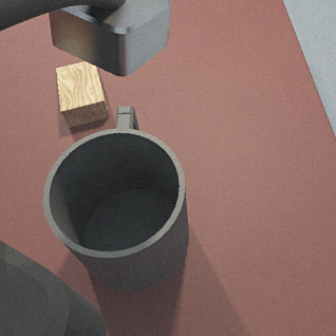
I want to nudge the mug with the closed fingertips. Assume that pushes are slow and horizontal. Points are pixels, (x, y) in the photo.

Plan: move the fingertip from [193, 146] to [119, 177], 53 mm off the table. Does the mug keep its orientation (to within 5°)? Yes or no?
No
